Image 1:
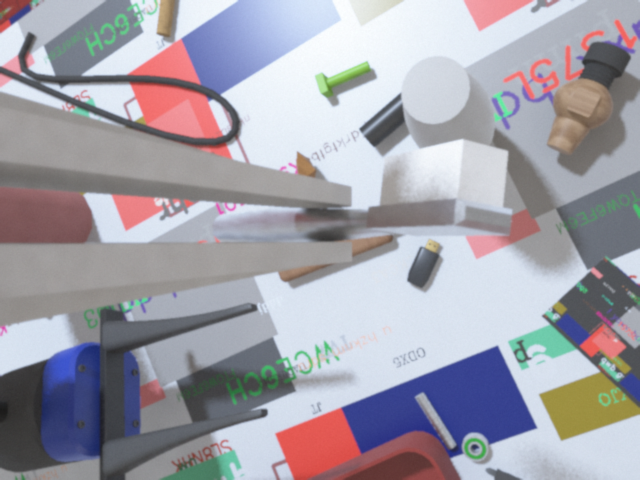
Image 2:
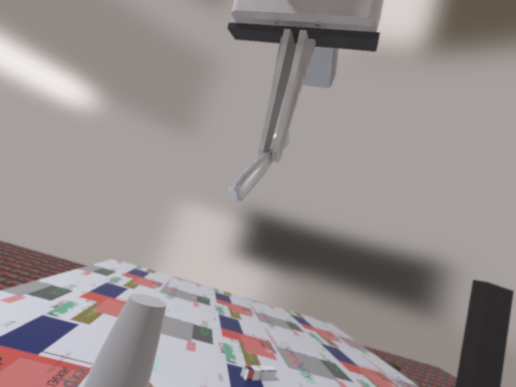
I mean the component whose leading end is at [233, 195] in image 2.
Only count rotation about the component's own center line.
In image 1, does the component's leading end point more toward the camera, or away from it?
away
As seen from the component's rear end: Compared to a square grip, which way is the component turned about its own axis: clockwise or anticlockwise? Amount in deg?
clockwise, 7.2°
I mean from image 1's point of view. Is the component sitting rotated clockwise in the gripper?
yes
